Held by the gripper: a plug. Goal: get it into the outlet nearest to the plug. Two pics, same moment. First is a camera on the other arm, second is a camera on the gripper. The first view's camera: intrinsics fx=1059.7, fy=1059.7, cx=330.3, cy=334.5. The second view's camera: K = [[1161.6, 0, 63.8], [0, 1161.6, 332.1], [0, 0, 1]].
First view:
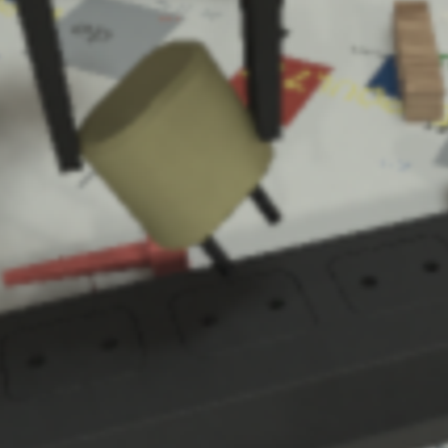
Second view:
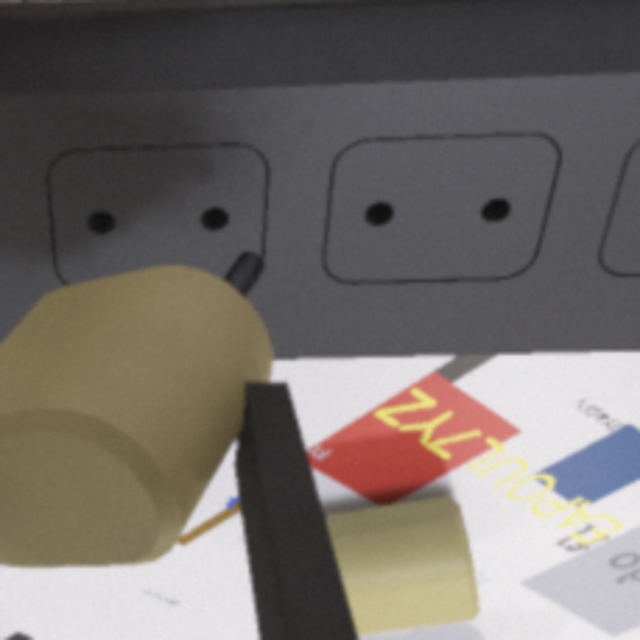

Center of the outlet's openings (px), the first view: (241, 311)
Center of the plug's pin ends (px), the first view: (253, 246)
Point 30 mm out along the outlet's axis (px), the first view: (230, 221)
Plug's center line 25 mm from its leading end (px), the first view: (203, 179)
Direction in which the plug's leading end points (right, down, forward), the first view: [0.45, 0.61, 0.65]
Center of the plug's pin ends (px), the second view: (198, 273)
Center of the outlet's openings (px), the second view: (157, 221)
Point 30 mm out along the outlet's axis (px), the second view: (163, 335)
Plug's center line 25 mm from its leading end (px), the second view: (130, 366)
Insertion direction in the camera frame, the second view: [0.03, -0.64, 0.77]
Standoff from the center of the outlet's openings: 18.6 mm
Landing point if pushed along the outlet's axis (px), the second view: (192, 206)
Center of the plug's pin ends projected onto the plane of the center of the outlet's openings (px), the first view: (259, 301)
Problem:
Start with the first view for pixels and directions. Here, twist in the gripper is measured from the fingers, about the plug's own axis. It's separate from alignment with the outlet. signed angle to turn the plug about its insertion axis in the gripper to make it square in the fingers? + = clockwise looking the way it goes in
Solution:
+30°
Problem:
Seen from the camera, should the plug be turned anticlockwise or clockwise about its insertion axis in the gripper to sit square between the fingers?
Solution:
Clockwise
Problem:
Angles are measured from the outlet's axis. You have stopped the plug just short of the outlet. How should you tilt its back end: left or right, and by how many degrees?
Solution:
Right, 25°
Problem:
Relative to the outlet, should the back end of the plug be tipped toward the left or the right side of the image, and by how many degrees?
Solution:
Toward the right side, 25 degrees
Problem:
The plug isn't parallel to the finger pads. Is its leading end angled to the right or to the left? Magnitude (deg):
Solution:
27° right
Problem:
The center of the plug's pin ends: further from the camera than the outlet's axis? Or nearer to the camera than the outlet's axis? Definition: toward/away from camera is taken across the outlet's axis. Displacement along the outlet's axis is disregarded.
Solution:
Further
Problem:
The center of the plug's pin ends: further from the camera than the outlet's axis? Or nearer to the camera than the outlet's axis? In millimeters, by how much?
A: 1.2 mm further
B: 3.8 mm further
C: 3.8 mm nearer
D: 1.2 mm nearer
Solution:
B
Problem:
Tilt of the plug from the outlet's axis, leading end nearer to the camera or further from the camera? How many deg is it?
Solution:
2° further
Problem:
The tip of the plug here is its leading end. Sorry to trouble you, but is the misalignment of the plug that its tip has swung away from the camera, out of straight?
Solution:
Yes
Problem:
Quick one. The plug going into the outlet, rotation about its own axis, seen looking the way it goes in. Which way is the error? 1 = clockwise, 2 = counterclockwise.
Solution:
2
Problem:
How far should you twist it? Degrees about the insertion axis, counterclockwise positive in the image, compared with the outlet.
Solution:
-27
